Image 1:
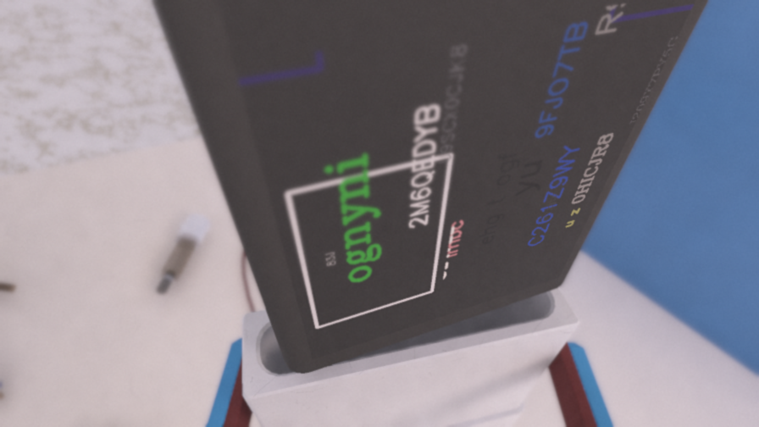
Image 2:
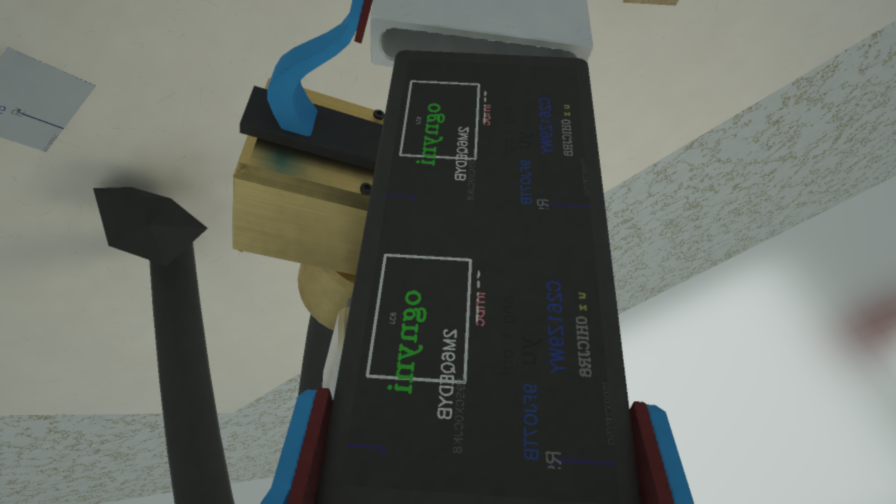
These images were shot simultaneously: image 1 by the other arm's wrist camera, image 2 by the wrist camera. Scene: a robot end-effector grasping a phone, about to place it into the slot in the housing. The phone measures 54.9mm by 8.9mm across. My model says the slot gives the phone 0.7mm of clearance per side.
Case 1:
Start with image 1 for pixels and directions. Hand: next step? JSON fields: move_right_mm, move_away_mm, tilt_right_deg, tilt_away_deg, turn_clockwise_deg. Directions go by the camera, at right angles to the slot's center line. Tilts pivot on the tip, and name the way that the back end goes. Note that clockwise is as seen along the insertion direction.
{"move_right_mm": -3.3, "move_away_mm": -1.1, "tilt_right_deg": 2, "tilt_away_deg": -1, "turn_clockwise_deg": 6}

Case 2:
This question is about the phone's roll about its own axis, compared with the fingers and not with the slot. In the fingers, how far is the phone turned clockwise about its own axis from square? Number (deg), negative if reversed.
0

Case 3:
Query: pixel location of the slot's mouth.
x=412, y=318

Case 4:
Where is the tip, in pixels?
x=431, y=309

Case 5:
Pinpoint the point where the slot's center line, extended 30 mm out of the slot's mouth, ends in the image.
x=428, y=206

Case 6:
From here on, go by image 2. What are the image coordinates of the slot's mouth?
x=479, y=56

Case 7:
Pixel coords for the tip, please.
x=490, y=64

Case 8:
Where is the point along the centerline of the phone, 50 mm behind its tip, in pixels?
x=486, y=206

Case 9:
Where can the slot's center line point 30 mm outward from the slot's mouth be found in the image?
x=476, y=136

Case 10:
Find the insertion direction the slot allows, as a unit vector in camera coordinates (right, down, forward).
[0.05, -0.88, 0.48]

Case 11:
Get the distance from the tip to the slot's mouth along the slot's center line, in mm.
2.4 mm

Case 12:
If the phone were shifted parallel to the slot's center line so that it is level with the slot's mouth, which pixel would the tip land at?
x=490, y=59

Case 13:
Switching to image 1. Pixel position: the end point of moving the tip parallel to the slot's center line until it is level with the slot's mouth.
x=430, y=316

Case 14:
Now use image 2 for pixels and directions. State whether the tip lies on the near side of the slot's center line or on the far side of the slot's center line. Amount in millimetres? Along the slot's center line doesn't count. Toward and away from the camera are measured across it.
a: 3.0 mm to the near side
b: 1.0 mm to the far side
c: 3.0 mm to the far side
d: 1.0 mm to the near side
b

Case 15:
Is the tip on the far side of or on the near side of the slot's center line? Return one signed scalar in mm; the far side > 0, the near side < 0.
1.0
